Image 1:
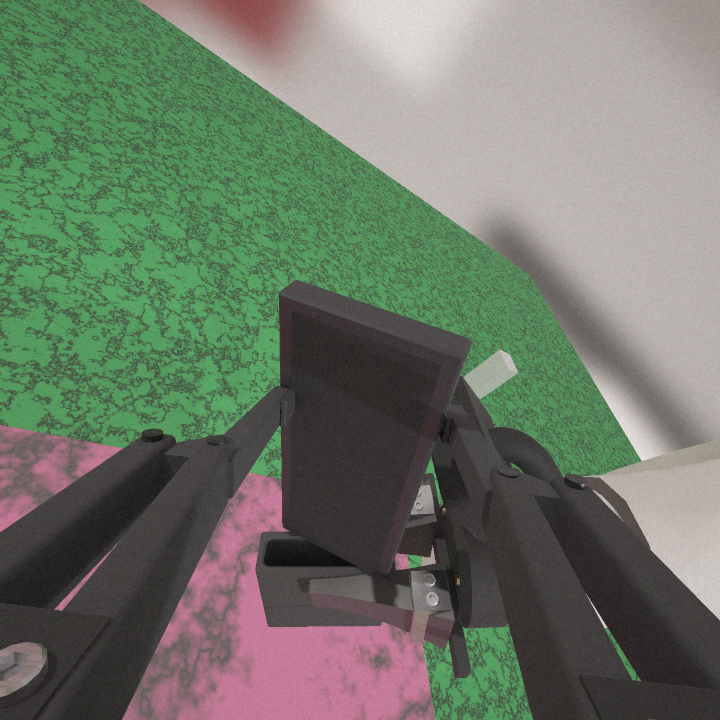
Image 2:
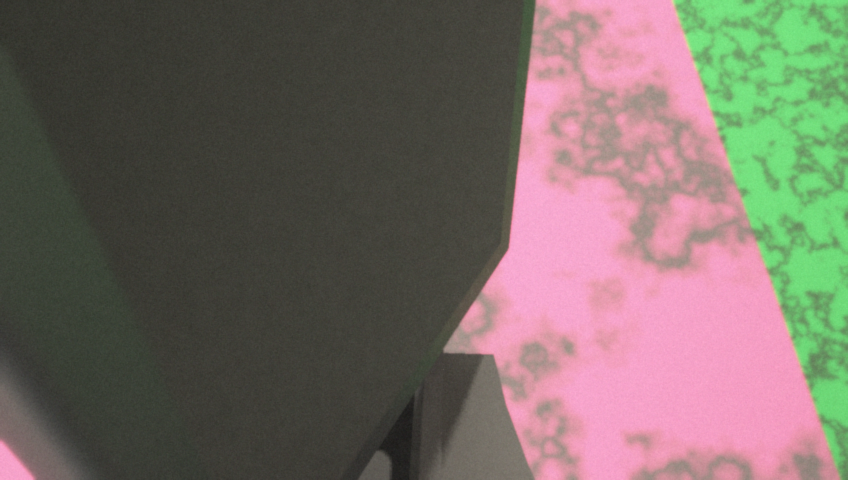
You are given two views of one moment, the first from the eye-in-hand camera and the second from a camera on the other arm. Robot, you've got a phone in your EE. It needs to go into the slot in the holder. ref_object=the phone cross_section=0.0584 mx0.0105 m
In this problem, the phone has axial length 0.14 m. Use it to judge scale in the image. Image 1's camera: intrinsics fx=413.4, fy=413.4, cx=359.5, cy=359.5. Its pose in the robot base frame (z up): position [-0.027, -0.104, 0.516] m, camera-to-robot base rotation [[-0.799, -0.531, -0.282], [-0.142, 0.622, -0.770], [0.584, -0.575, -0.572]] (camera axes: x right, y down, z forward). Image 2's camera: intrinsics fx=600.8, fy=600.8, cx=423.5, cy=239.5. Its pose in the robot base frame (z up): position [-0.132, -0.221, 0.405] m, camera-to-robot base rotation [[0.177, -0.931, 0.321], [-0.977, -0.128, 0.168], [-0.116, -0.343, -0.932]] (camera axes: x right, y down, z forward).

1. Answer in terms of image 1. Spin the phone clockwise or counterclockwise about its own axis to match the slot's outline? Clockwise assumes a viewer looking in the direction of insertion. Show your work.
Across its tip, its midline runs from (288, 519) to (387, 571)
Matched to the slot, that would run from (279, 543) to (391, 546)
So it's rolled about 26° clockwise
=> Counterclockwise
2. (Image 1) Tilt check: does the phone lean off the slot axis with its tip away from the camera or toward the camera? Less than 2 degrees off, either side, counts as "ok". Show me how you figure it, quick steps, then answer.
If it were straight, the phone would be seen about 26° from end-on
It's seen about 26° from end-on
Its rear end leans 26 - 26 = 0°
=> ok
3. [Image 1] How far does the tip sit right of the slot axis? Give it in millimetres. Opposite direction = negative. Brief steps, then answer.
Tip at (336, 544), slot at (326, 551)
Gap along the axis ≈ 2.6 mm
Pushed straight in, it lands at (336, 547)
Its miss has a component of 9.2 px right
Scale that way ≈ 1.98 px/mm
Offset = 9.2 / 1.98 = 4.6 mm
=> +4.6
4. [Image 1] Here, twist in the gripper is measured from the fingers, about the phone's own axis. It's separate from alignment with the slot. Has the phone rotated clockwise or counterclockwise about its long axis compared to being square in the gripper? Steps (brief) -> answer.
Across its tip, its midline runs from (288, 519) to (387, 571)
Square in the fingers, that would run from (280, 536) to (391, 552)
So it's rolled about 20° clockwise
=> Clockwise
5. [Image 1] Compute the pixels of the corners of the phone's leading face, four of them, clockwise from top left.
(292, 513), (391, 563), (384, 579), (283, 526)
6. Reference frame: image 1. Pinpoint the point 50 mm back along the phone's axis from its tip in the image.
(345, 488)
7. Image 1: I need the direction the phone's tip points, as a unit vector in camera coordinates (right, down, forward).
[-0.11, 0.76, 0.63]
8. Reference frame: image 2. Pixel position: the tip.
(373, 382)
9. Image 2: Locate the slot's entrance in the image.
(360, 365)
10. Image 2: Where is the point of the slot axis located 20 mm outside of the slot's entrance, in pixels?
(347, 237)
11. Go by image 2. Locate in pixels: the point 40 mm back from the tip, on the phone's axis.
(337, 46)
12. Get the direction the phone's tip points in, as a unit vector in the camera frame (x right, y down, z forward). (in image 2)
[0.01, 0.76, 0.65]
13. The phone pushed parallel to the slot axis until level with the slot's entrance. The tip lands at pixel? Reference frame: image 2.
(374, 396)
